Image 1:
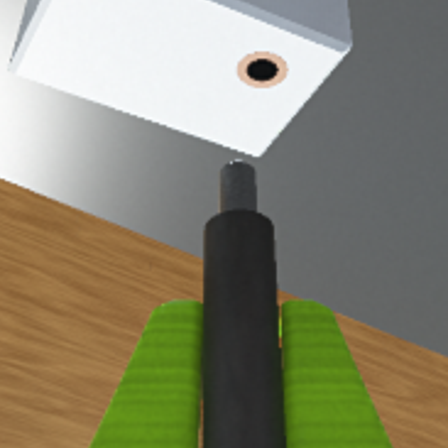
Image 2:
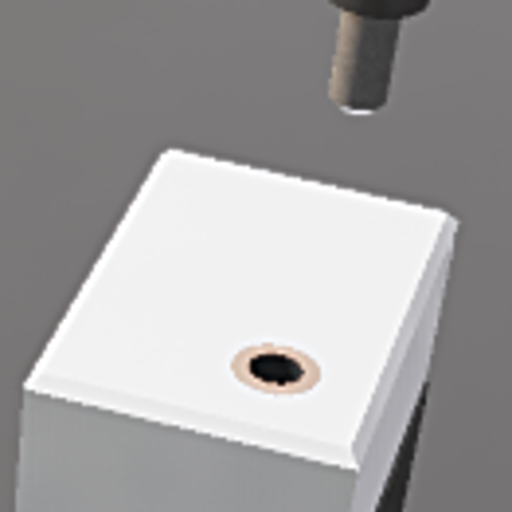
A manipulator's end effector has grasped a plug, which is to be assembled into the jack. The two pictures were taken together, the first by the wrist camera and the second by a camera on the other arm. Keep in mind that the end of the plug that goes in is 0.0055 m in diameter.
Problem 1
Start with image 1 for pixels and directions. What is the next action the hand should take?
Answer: Shift the plug 3.9 mm right and 5.2 mm away from the camera. Then slide it straight in.
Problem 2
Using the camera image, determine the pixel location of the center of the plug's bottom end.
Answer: (237, 168)
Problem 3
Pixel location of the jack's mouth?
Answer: (262, 70)
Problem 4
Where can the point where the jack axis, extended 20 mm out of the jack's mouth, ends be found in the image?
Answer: (262, 158)
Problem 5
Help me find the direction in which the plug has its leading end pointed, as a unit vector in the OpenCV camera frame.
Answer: [-0.03, -0.71, 0.70]
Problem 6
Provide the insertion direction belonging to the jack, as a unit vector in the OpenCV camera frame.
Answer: [0.00, -0.70, 0.71]
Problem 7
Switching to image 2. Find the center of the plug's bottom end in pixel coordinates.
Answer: (356, 103)
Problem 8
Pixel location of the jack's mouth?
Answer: (275, 369)
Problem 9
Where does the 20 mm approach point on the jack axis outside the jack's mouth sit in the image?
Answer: (304, 186)
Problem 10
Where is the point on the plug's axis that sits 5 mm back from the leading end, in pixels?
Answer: (365, 54)
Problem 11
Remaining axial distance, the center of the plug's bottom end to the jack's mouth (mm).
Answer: 26.2 mm
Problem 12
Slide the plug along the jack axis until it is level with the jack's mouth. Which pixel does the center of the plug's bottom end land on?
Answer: (315, 345)
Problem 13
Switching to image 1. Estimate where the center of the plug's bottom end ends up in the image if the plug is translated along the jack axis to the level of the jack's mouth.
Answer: (239, 48)
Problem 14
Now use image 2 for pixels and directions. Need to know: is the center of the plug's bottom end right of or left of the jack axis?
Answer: Right
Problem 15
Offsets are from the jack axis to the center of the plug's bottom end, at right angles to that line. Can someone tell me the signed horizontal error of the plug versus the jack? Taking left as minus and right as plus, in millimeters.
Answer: +3.6 mm
